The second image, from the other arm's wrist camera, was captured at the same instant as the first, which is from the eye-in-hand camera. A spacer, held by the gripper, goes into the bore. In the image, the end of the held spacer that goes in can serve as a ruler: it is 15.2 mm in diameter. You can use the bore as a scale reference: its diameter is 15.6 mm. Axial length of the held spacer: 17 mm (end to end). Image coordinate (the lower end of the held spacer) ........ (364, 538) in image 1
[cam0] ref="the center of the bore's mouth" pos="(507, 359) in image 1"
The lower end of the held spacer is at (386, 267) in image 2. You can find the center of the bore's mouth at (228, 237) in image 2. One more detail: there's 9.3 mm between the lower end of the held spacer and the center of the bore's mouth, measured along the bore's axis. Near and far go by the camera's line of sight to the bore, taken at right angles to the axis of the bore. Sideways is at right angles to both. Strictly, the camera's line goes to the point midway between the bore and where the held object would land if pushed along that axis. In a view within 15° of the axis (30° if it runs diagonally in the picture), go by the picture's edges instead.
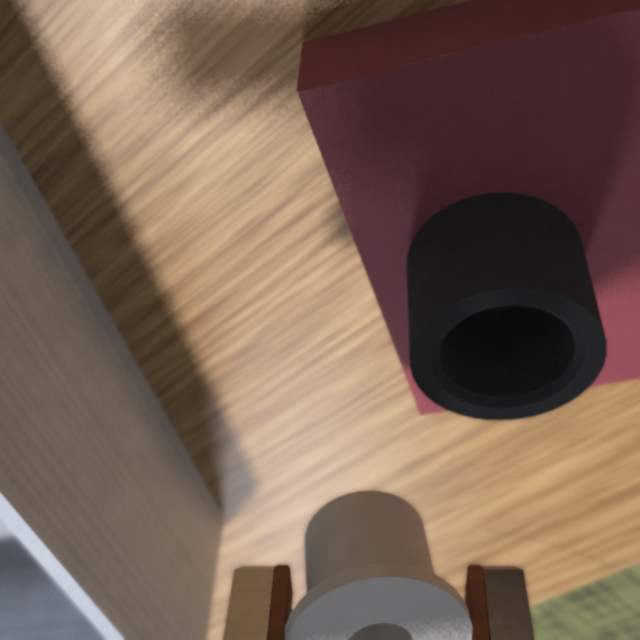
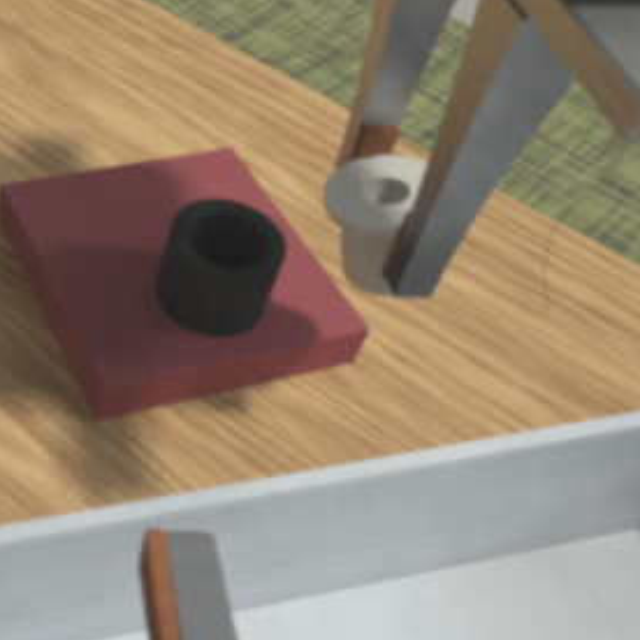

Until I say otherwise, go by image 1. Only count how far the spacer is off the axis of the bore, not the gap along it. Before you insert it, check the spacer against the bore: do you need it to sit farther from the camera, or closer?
Closer
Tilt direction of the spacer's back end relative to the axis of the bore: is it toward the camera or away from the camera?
toward
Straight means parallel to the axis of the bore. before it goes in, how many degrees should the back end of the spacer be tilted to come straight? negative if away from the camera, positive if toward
-17°
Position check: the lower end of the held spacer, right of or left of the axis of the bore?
left
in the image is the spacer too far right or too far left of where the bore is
too far left
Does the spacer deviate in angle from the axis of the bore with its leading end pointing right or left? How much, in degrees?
left, 7°
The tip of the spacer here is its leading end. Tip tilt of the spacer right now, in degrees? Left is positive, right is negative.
+7°
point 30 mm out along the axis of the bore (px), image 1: (541, 605)
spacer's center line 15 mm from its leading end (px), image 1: (377, 632)
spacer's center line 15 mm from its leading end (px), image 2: (386, 202)
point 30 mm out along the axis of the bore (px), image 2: (268, 115)
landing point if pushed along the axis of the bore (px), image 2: (370, 302)
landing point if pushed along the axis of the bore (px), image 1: (365, 476)
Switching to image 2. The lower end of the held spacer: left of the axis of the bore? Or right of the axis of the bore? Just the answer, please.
right
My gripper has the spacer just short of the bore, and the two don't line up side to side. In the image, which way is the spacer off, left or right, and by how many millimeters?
Right, 28.2 mm
